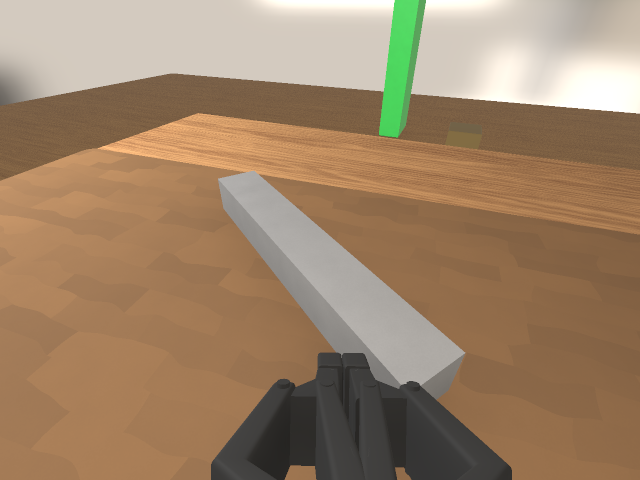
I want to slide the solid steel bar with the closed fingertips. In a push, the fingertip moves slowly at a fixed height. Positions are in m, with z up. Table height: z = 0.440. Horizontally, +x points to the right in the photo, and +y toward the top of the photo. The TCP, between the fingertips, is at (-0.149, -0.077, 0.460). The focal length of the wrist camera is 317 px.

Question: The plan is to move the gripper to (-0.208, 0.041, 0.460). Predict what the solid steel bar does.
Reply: It slides along with almost no turn.

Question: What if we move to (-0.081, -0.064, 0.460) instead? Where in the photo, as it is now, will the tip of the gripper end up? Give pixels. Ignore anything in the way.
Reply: (478, 358)

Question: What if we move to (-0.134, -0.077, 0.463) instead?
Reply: (374, 378)

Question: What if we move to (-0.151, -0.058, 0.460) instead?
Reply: (334, 345)

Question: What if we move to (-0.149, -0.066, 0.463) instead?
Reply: (340, 356)

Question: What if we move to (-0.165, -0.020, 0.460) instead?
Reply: (308, 293)
